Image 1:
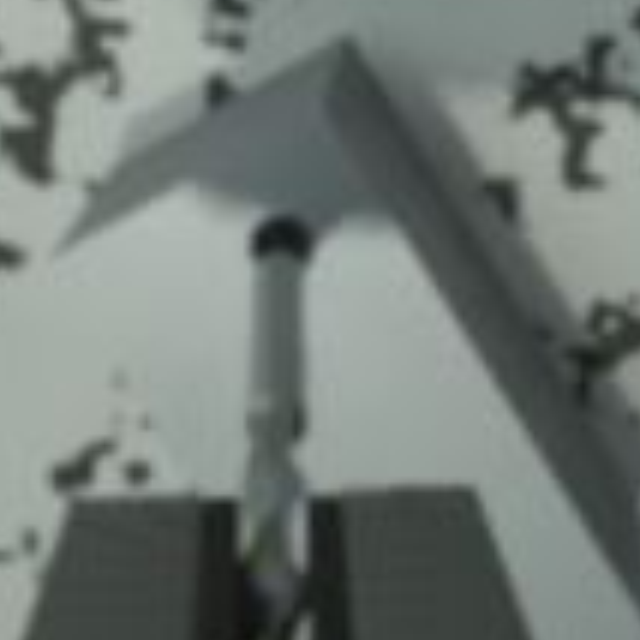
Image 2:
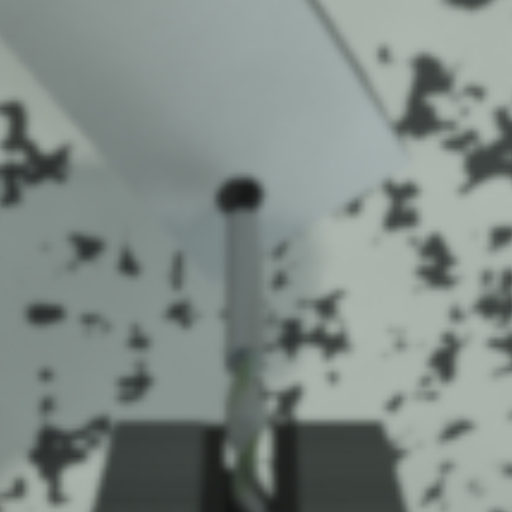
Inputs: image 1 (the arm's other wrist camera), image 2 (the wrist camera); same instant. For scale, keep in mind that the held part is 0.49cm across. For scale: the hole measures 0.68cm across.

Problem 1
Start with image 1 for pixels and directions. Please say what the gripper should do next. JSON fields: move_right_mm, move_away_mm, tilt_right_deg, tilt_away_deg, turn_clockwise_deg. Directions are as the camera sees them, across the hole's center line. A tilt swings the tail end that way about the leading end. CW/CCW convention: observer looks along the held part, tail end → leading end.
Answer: {"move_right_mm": -0.5, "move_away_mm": 0.2, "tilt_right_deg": -8, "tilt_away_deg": 4, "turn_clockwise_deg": 0}
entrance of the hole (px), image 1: (281, 247)
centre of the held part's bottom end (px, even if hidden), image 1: (278, 274)
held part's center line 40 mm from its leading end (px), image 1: (276, 533)
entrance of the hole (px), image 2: (240, 197)
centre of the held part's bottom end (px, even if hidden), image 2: (242, 222)
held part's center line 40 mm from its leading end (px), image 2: (247, 455)
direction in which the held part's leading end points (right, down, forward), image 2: [0.00, -0.59, 0.80]
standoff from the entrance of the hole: 5.9 mm
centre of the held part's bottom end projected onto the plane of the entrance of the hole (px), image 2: (235, 197)
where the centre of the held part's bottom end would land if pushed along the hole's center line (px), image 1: (287, 247)
